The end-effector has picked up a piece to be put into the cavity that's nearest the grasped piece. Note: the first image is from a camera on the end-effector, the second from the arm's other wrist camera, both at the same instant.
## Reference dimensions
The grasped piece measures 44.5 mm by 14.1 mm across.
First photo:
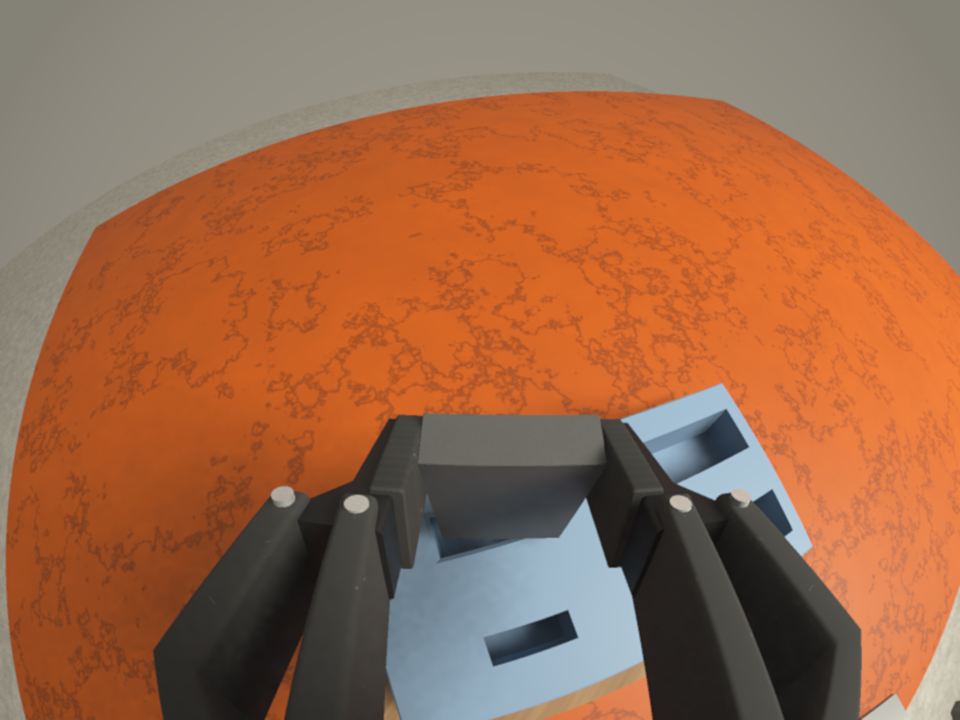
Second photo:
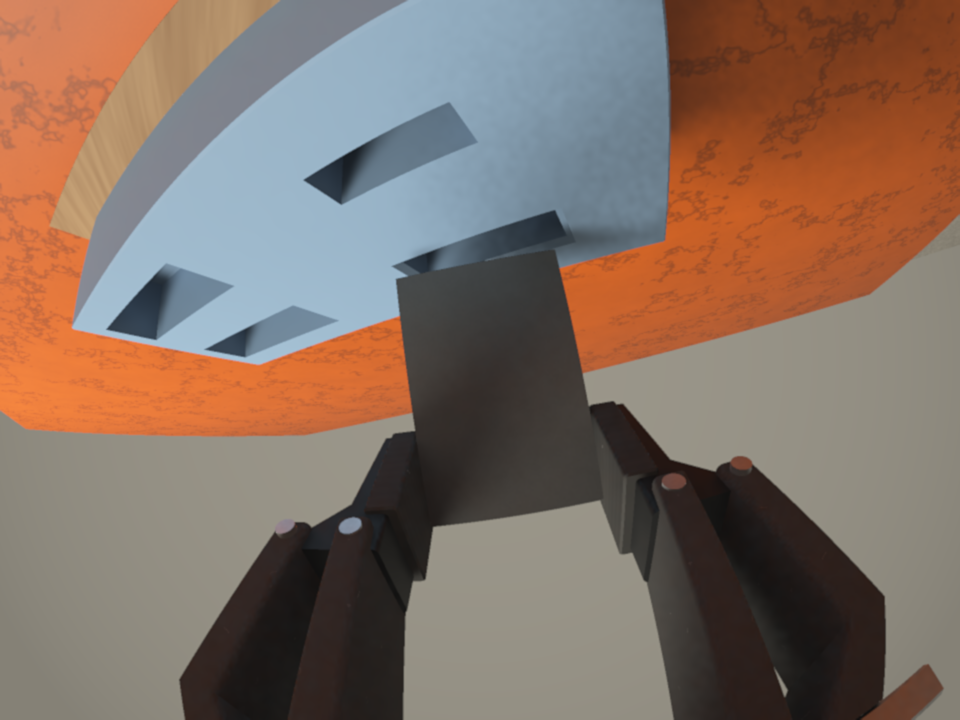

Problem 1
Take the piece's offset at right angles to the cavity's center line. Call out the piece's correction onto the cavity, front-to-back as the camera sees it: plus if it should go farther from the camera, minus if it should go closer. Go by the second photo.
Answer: +1.7 mm
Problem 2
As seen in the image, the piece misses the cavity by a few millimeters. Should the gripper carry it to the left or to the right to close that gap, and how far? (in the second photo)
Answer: To the right, 3.2 mm
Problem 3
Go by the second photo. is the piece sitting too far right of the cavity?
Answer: no
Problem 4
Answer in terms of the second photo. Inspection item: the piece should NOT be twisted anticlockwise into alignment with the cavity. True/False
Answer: False
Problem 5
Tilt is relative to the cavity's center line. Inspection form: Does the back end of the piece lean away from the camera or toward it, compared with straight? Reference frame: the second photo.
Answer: The back end leans 3° away from the camera.
